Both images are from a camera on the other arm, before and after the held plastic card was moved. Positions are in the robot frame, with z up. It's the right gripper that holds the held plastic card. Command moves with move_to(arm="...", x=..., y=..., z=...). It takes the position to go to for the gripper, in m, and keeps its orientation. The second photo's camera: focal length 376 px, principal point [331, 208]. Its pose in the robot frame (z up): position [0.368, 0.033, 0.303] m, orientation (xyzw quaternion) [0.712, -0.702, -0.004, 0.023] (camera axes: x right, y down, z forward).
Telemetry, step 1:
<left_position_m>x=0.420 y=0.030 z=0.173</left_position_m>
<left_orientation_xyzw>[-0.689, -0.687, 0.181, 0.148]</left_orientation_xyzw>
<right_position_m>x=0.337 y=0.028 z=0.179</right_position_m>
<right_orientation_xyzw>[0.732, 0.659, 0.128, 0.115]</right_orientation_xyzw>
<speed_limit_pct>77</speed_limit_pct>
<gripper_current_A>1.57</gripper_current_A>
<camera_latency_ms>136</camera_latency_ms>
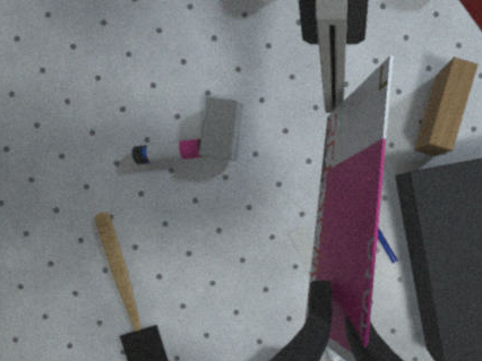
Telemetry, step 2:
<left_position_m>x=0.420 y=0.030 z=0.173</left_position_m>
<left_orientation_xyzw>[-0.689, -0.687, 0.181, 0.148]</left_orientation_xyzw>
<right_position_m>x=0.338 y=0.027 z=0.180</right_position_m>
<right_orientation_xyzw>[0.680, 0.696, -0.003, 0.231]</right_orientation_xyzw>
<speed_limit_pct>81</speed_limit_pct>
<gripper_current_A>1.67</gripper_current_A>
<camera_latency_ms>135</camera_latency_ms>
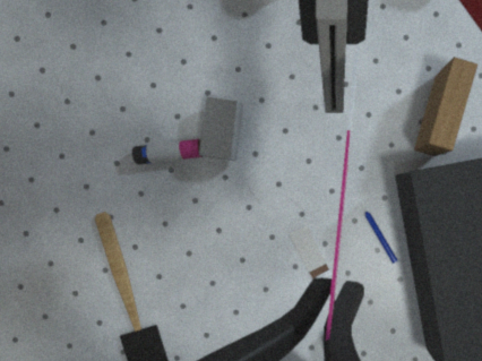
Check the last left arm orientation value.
[-0.689, -0.687, 0.181, 0.148]
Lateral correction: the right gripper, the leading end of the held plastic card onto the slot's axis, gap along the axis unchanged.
move_to(arm="right", x=0.339, y=0.035, z=0.188)
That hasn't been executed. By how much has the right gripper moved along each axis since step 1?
x=0.001 y=-0.001 z=0.001
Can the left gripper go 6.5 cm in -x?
move_to(arm="left", x=0.355, y=0.030, z=0.173)
